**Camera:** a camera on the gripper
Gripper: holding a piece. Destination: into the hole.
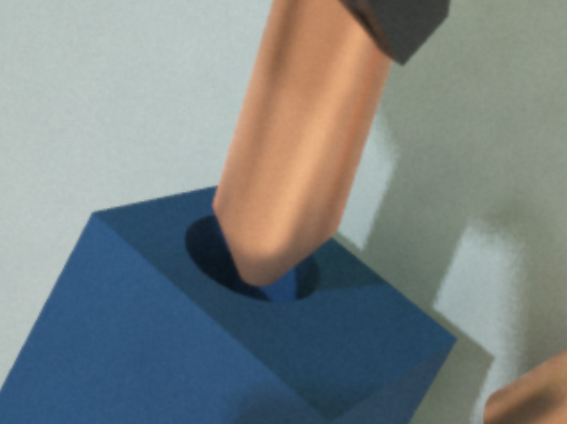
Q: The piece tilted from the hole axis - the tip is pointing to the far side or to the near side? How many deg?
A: far side, 3 deg
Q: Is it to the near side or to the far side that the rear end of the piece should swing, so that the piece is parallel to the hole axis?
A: far side
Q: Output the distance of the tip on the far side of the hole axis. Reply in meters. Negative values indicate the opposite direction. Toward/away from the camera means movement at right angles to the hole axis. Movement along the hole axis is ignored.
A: -0.0120
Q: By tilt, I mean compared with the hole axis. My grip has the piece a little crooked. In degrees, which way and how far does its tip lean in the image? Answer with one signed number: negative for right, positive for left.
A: -10°
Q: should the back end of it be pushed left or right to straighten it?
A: right
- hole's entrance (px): [254, 256]
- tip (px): [258, 275]
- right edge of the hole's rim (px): [318, 284]
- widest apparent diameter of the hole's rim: 143 px
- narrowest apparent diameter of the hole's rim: 76 px
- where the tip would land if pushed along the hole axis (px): [249, 292]
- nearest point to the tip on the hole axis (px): [263, 240]
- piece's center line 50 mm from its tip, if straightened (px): [383, 46]
